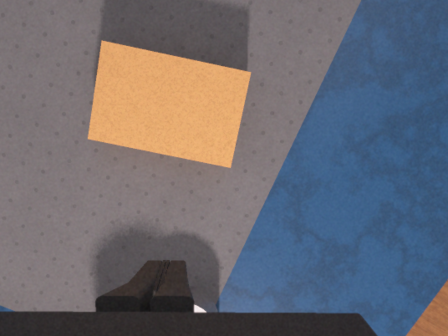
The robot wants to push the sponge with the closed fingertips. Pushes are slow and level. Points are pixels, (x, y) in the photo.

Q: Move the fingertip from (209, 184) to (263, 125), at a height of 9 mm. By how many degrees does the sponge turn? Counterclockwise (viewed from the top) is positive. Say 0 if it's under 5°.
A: 30
